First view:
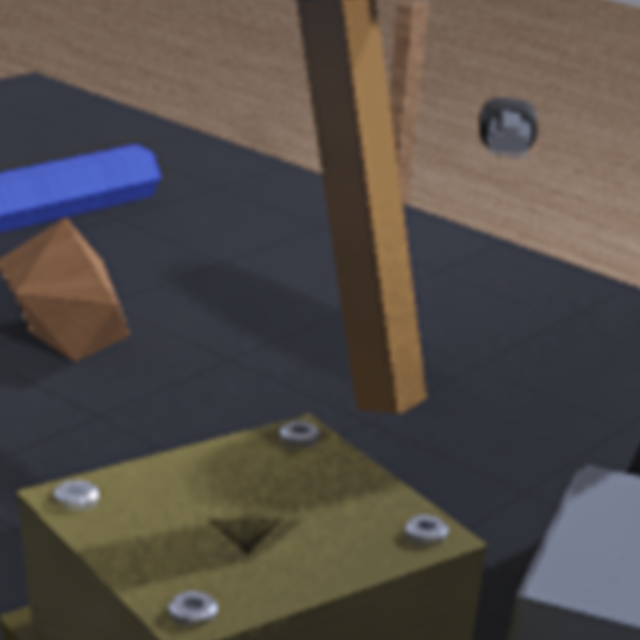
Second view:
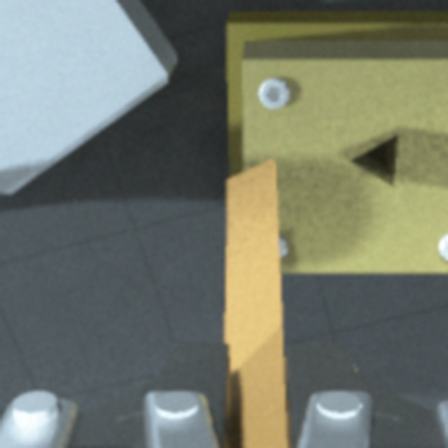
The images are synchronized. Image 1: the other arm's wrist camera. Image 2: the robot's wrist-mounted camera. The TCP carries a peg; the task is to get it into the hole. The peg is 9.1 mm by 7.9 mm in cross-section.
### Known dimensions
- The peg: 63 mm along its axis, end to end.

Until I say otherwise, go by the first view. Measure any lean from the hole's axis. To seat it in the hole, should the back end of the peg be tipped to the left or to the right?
right
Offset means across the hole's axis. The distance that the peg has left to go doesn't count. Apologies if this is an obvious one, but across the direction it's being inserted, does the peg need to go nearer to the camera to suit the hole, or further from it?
nearer
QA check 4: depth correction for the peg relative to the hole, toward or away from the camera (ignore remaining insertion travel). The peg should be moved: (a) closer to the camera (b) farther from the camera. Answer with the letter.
a
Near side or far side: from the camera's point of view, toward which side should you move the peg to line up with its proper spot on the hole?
Near side
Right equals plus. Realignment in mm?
-17.6 mm
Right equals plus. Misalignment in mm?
17.6 mm
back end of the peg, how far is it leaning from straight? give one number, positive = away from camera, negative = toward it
+17°
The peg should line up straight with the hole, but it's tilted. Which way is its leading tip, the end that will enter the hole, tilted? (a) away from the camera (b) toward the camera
b
